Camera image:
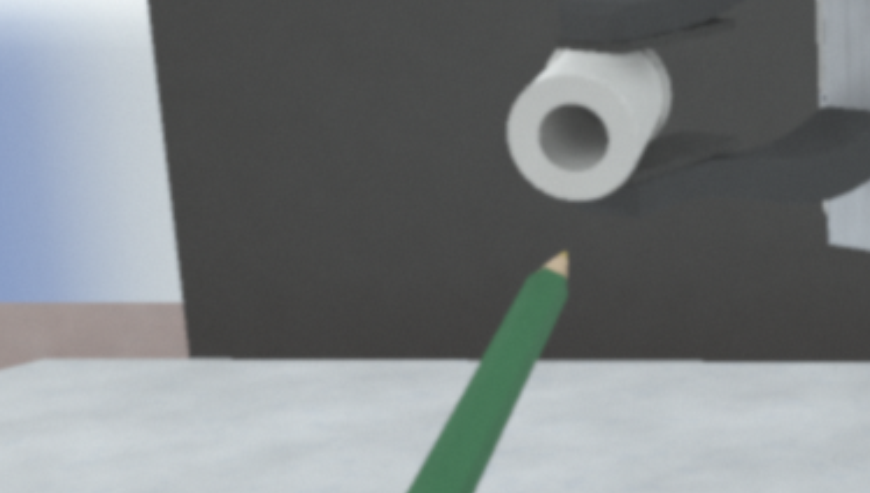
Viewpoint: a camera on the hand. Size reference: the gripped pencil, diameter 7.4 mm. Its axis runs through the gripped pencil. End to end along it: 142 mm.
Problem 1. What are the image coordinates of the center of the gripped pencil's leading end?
(564, 253)
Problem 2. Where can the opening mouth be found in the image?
(573, 138)
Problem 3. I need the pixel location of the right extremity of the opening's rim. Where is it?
(609, 137)
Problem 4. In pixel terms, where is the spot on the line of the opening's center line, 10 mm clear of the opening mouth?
(564, 150)
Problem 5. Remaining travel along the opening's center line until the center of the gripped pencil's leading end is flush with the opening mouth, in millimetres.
0 mm
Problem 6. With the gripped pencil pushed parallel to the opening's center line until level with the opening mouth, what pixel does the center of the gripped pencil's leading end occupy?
(565, 253)
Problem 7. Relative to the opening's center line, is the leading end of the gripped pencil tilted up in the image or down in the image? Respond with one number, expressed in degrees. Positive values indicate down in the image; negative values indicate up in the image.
-2
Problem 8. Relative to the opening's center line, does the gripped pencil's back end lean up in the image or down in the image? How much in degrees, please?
Down, 2°
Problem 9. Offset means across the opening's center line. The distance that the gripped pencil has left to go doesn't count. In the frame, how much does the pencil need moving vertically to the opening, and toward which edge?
22 mm, toward the top edge
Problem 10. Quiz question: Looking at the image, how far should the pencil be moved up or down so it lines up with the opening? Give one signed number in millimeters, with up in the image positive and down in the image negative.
+22 mm
